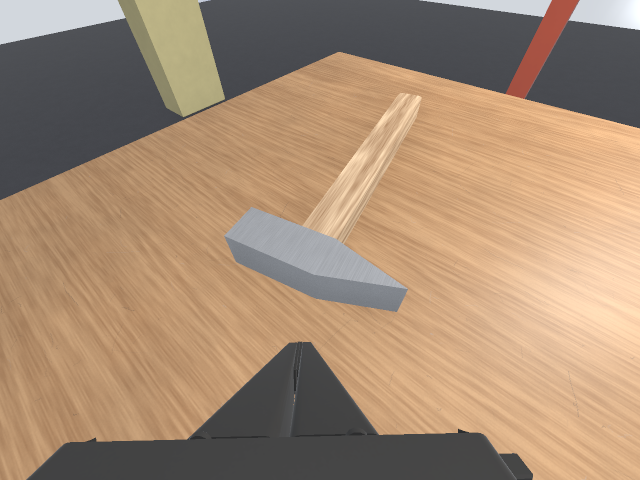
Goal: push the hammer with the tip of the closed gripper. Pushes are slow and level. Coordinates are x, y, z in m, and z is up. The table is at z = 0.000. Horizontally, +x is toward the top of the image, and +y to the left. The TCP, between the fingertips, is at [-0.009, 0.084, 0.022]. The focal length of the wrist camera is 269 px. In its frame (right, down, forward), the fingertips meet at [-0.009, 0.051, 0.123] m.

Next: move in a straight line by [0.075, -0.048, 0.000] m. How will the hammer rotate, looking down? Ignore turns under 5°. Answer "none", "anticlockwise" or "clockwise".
anticlockwise

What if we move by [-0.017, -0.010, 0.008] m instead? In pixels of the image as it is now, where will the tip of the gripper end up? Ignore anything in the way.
[323, 389]

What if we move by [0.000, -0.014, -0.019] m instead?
[330, 363]

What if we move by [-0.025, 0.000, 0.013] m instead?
[294, 413]

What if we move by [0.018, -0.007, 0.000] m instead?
[315, 313]

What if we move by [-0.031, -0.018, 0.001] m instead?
[344, 437]

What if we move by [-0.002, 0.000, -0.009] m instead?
[301, 362]
